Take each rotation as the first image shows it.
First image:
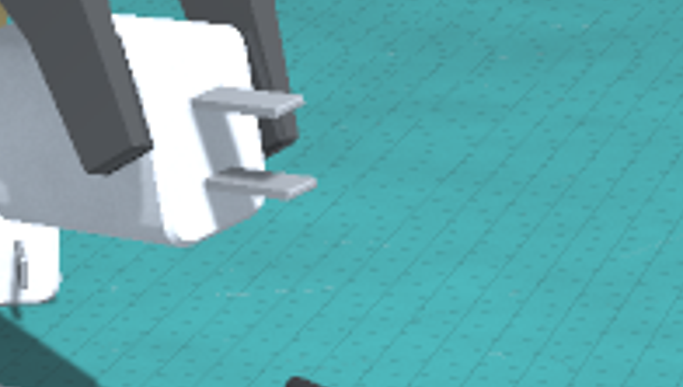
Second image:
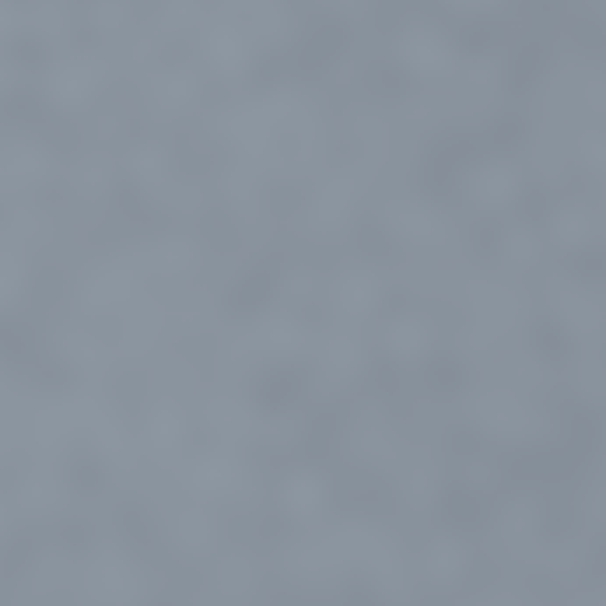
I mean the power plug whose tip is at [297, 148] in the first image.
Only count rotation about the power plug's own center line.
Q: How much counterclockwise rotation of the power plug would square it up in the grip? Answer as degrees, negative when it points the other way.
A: -16

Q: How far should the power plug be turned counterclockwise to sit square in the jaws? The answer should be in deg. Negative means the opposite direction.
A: -16

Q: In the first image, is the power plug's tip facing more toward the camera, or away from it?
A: toward
